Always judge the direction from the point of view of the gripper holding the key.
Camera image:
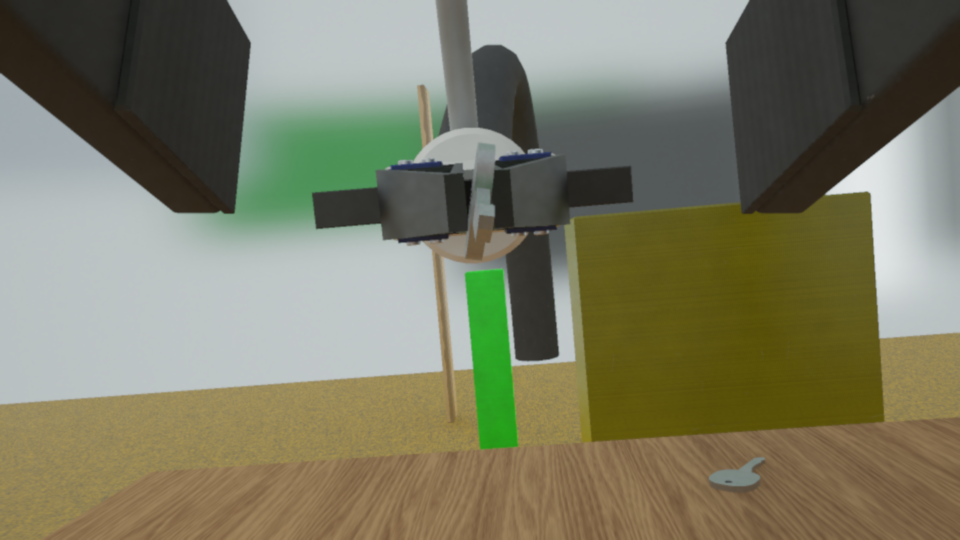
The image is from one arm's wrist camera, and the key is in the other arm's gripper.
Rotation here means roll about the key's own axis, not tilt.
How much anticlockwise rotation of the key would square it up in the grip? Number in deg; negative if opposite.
-11.6
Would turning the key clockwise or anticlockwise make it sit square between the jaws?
clockwise
